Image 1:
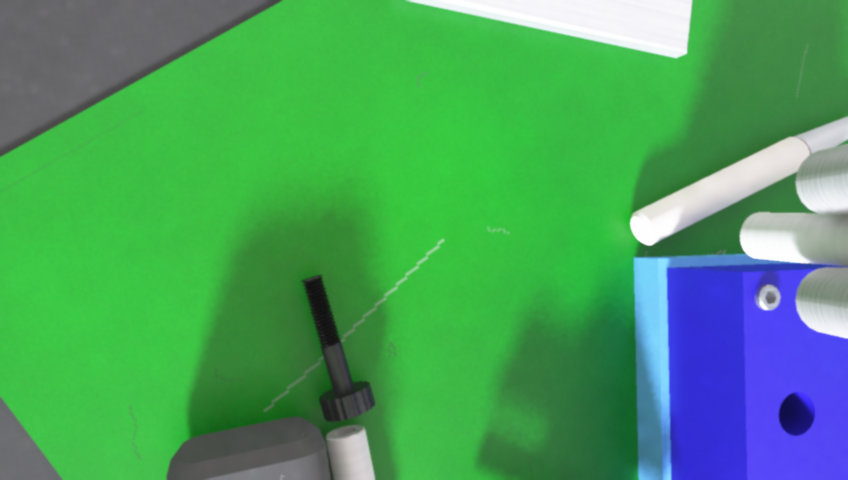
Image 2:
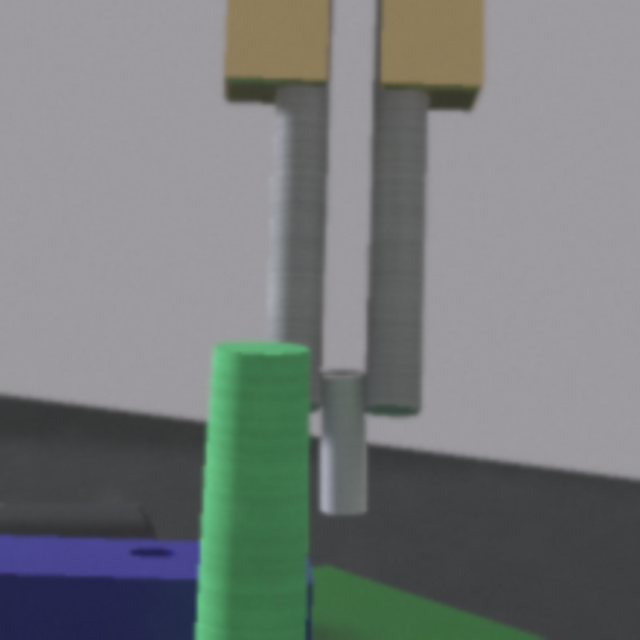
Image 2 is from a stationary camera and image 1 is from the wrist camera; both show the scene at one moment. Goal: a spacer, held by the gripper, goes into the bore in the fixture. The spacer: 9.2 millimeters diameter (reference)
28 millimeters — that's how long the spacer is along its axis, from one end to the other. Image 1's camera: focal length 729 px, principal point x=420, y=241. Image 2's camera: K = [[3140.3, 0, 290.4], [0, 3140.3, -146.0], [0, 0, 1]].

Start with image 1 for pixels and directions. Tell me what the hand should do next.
Tilt the spacer's tail end 2 degrees up in the image and 3 degrees towards the camera, pivoting on its tip. Move the spacer 35.6 mm down in the image and 21.6 mm away from the camera. Then slide it straight in.
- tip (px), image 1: x=759, y=235
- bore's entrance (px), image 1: x=797, y=413
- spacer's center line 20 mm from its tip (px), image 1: x=843, y=239
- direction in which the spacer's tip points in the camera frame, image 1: [-0.29, -0.05, 0.95]
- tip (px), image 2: x=344, y=510
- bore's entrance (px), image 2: x=152, y=552
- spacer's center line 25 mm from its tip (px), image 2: x=343, y=388
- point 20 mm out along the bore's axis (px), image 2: x=156, y=452
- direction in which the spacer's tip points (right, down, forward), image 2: [0.01, 1.00, 0.01]
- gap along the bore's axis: 7.1 mm
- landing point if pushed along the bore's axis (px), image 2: x=343, y=544
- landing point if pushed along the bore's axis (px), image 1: x=735, y=235

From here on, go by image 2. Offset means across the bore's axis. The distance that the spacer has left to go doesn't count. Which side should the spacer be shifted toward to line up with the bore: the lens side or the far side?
the lens side

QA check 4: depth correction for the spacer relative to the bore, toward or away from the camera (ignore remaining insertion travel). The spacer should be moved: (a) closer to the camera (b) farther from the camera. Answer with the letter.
a
